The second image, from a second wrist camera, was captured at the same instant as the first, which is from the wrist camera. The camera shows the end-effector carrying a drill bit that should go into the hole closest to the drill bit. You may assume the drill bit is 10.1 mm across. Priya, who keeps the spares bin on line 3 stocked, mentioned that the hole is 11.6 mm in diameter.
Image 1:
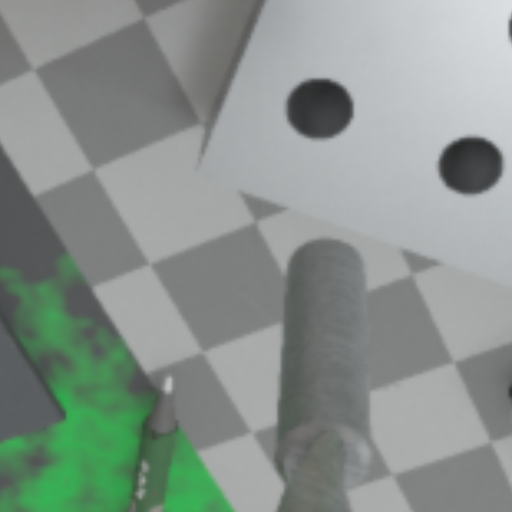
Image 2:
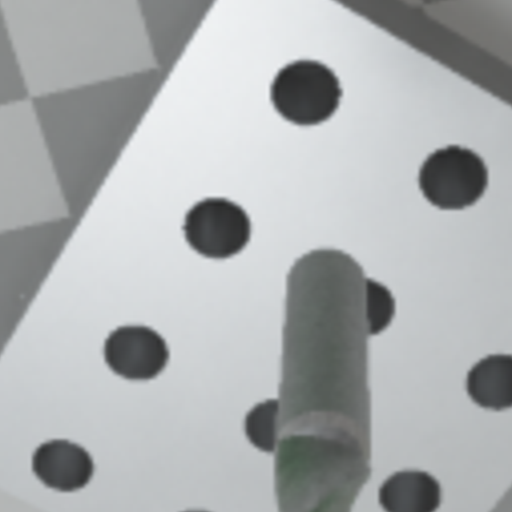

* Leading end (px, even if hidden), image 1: (326, 268)
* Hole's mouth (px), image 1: (319, 109)
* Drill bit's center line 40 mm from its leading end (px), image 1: (323, 467)
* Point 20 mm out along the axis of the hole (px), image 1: (317, 160)
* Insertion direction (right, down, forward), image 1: [-0.01, -0.62, 0.78]
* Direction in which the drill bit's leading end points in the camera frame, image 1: [-0.01, -0.62, 0.78]
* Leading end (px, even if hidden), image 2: (326, 280)
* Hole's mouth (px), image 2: (305, 92)
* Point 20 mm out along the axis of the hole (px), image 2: (302, 140)
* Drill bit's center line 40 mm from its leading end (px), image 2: (323, 458)
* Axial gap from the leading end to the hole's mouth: 60.0 mm
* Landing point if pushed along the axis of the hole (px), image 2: (330, 106)
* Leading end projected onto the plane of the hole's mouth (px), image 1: (329, 86)
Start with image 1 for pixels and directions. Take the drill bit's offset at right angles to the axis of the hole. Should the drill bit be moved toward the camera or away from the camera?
away from the camera
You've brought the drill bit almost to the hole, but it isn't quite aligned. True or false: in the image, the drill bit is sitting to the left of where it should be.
False
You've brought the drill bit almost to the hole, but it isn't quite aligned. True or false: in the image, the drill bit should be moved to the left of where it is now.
True
